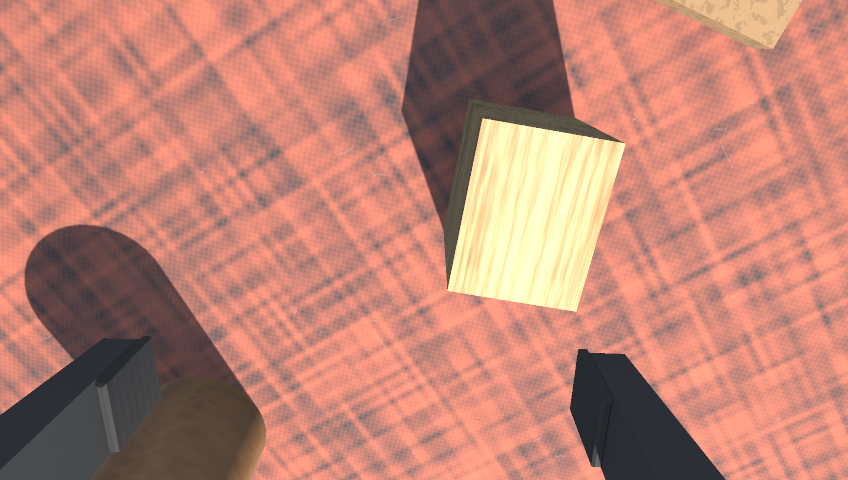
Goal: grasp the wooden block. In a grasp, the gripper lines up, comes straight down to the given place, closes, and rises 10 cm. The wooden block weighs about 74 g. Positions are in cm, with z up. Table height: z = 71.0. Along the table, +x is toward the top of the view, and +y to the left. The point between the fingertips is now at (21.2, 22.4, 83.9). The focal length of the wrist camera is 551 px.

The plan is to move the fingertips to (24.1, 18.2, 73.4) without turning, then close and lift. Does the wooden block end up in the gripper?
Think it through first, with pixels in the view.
Open fingertips: (413, 121) and (631, 127)
Their height above the table: 2.4 cm
Way in: clear.
The fingers overlap it by 3.3 cm from their tips.
Width at the pads: 4.1 cm
Once gripped, the pads press on it head-on.
Weight: about 74 g
Center of mass: (517, 195), 2.4 cm horizontally from the middle of where it's gripped
The pads can hold that.
Answer: Yes

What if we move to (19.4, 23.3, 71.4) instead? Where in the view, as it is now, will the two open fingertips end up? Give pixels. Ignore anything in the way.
(289, 232) and (471, 238)

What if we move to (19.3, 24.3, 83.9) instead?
(72, 450) and (462, 462)
